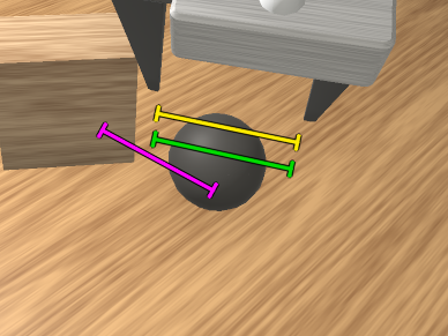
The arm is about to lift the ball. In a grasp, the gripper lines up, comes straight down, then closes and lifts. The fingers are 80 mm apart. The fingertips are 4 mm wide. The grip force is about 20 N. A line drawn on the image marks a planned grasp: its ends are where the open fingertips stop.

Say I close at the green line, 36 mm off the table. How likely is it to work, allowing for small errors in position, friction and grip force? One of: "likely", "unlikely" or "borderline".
likely
